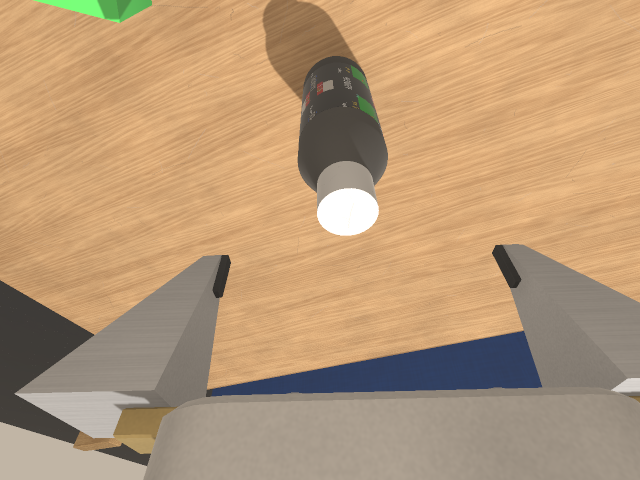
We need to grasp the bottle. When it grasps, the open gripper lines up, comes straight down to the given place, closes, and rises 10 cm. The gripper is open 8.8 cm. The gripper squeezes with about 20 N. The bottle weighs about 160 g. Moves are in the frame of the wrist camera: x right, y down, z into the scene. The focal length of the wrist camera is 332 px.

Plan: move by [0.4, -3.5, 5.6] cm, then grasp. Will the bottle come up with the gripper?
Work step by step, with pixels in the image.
Open fingertips: [267, 182] and [442, 174]
Their height above the table: 12.0 cm
Way in: clear.
The fingers overlap it by 2.5 cm from their tips.
Width at the pads: 2.9 cm
Once gripped, the pads press on it about 15° from head-on.
Weight: about 160 g
Center of mass: [339, 128], 0.2 cm horizontally from the middle of where it's gripped
The pads can hold that.
Answer: Yes.

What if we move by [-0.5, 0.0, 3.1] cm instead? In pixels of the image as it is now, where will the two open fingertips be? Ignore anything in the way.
[238, 254] and [443, 246]

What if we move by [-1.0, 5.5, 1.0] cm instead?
[211, 404] and [451, 398]

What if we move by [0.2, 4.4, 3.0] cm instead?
[254, 355] and [461, 349]

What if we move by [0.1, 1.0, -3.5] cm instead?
[195, 310] and [581, 297]

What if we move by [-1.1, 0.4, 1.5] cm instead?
[213, 267] and [443, 258]

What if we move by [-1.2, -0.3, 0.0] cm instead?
[195, 248] and [457, 238]

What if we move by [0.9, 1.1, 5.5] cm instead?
[277, 273] and [453, 267]
